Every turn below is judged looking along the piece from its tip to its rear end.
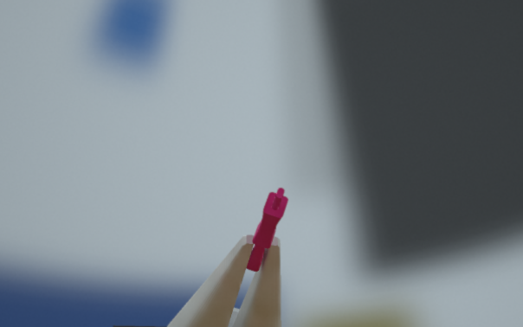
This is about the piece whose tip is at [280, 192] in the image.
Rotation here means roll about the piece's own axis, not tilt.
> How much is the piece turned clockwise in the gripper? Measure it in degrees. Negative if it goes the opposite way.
17
